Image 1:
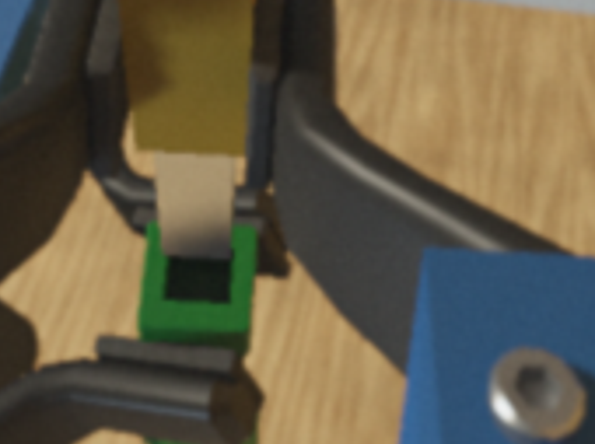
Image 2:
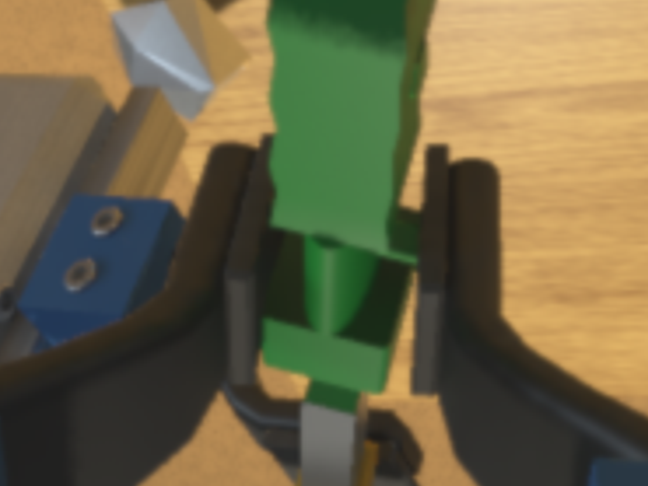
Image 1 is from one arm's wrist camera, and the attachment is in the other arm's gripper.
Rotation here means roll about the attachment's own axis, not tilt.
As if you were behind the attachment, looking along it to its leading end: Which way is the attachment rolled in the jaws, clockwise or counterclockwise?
Clockwise
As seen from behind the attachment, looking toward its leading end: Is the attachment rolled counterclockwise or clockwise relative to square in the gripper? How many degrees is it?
9.9 degrees clockwise
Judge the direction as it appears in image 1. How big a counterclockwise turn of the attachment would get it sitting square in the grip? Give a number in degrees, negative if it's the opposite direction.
-9.9
